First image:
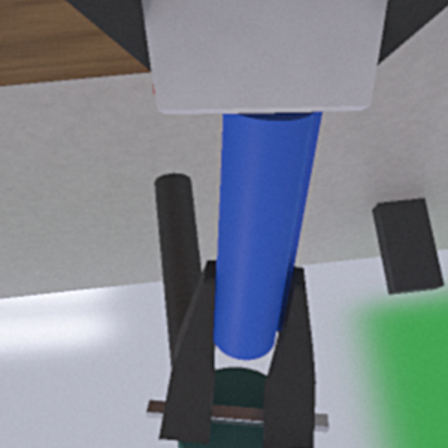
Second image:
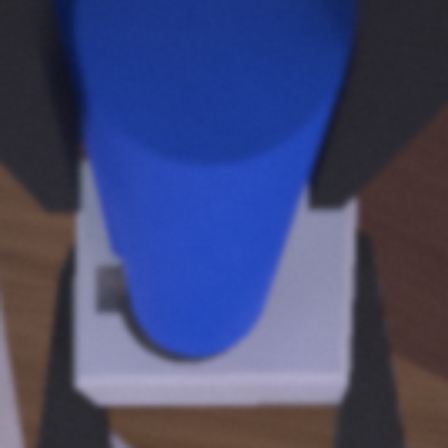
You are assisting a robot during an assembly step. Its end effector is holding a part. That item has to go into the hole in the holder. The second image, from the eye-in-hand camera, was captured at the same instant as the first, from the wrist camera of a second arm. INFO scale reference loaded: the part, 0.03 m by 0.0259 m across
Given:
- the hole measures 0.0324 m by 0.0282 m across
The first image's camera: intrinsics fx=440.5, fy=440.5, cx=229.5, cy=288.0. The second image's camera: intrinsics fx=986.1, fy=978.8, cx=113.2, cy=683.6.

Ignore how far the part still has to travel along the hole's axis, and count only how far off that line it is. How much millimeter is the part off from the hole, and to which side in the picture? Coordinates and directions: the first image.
2.1 mm to the left

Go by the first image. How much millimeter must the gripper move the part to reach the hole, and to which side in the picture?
2.1 mm to the right

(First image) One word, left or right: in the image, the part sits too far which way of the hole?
left

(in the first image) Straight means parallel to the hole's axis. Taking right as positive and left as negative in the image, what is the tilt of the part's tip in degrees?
5.3°

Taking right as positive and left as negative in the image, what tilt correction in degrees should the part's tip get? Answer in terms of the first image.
-5.3°

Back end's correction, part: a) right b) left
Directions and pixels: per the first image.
a
